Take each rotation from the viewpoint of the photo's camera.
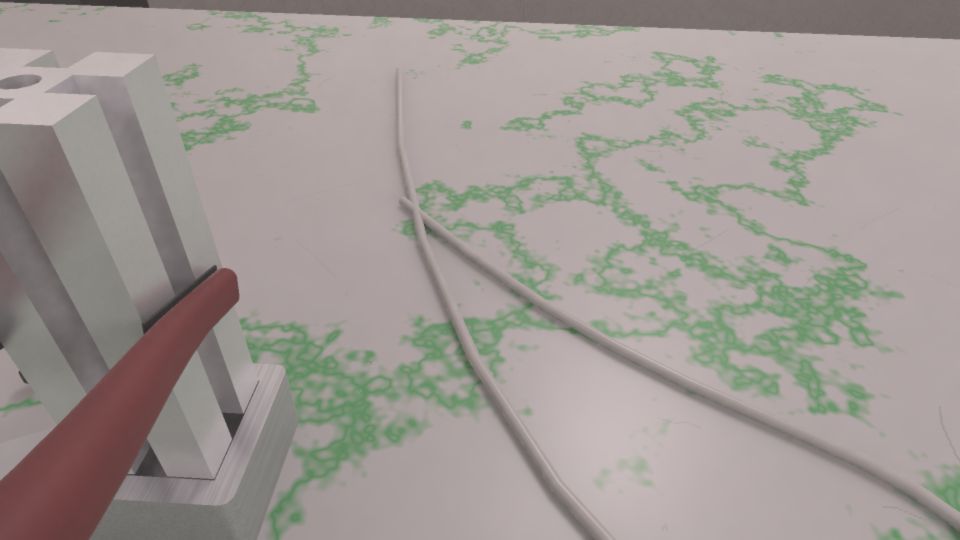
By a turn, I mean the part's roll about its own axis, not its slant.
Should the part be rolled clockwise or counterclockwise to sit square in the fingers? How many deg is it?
Counterclockwise, 3°
